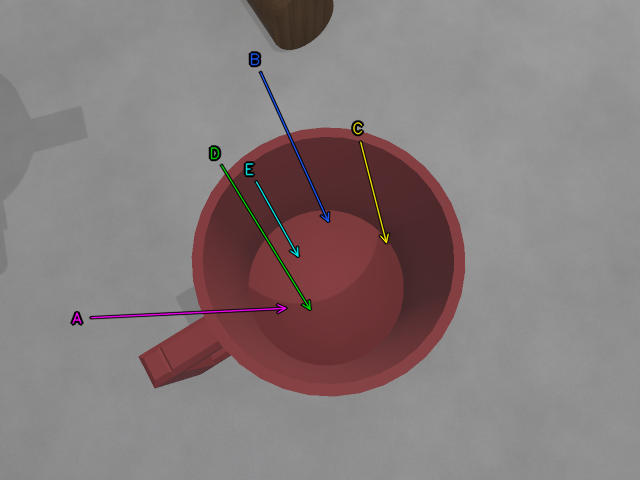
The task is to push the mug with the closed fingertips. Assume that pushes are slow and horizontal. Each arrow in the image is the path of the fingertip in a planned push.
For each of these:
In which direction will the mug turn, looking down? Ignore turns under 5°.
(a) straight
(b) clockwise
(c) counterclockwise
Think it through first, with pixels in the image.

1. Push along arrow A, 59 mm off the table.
Center of mass: (315, 282)
Path: (91, 317) to (285, 308)
Looking along the push, its line passes 12 mm right of the center of mass.
Pushing on the right turns it counterclockwise.
Answer: c
